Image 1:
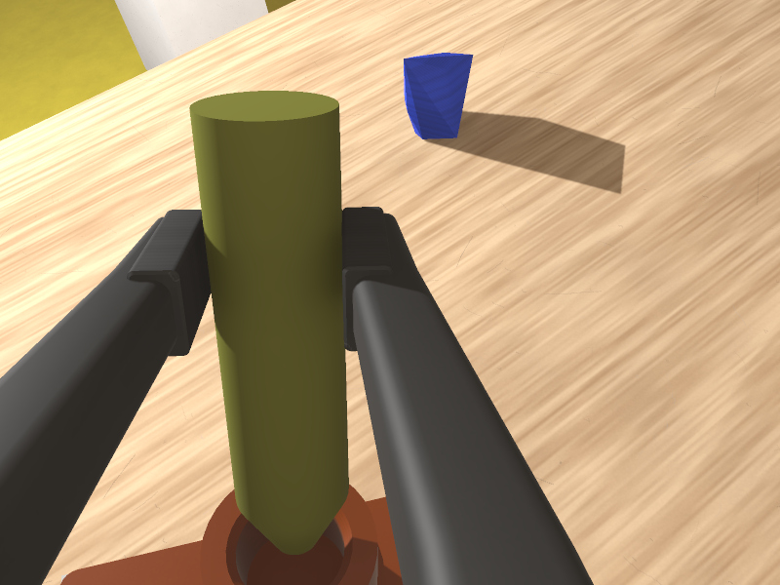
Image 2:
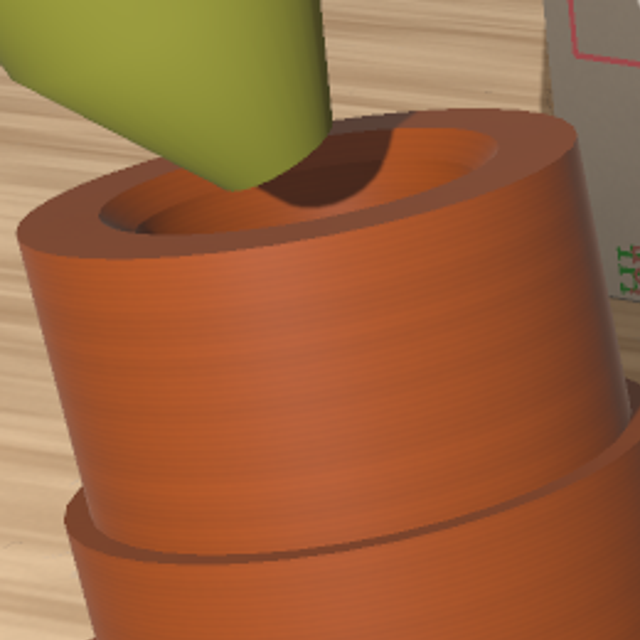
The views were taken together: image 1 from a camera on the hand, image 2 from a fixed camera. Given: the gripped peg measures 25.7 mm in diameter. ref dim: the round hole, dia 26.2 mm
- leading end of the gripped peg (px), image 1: (296, 539)
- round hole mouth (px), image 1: (289, 545)
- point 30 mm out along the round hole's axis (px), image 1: (276, 488)
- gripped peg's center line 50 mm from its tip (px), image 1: (283, 359)
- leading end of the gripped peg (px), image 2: (277, 152)
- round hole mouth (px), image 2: (300, 178)
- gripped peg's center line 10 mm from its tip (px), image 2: (201, 43)
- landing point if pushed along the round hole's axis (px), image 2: (283, 178)
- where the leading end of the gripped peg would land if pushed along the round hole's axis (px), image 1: (297, 542)

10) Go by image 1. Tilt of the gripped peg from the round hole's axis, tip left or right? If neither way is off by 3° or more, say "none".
left

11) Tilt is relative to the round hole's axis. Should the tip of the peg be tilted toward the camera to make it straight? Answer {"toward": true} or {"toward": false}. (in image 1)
{"toward": false}

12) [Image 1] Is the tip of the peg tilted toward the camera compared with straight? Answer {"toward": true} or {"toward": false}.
{"toward": true}

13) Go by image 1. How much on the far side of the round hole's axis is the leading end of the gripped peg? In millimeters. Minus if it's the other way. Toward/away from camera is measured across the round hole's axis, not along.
0
